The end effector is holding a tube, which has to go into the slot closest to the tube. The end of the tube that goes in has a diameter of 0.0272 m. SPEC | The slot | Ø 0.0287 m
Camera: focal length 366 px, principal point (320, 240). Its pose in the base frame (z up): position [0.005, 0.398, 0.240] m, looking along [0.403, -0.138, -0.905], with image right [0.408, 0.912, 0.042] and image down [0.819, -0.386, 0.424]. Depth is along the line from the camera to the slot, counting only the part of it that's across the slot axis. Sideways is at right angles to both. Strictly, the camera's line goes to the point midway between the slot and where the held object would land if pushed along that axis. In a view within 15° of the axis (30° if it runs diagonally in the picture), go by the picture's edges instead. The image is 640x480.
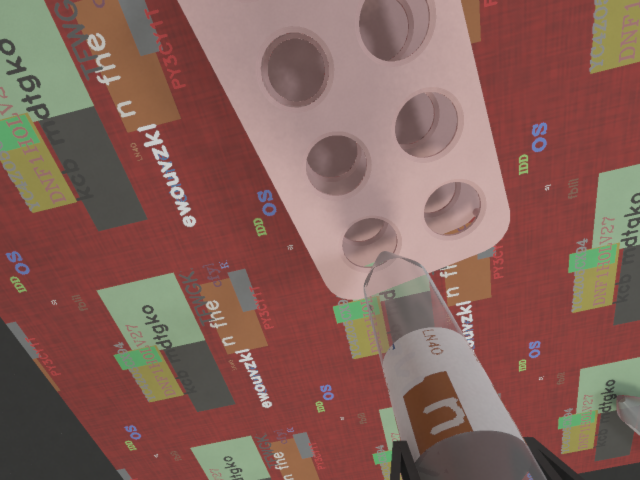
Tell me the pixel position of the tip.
(384, 257)
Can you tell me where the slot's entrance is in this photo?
(370, 245)
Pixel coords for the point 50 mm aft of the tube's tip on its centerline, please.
(413, 329)
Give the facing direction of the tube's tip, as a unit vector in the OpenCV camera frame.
[-0.04, -0.45, 0.89]
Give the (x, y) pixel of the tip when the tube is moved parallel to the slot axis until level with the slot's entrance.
(377, 240)
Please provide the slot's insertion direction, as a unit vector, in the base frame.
[0.00, 0.00, -1.00]
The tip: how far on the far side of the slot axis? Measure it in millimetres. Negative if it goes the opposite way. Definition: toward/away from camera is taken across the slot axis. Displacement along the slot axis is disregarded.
-1
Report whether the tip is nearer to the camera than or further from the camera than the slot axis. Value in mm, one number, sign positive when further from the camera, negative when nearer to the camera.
-1
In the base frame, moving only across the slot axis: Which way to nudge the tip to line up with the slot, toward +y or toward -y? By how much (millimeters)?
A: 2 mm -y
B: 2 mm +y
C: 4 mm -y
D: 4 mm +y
C
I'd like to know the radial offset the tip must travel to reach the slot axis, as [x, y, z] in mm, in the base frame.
[0.8, -4.2, 0.0]
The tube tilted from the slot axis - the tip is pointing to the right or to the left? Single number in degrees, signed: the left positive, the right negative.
-1
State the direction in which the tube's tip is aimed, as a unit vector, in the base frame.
[-0.02, 0.01, -1.00]
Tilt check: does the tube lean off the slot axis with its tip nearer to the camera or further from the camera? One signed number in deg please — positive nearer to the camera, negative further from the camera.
1
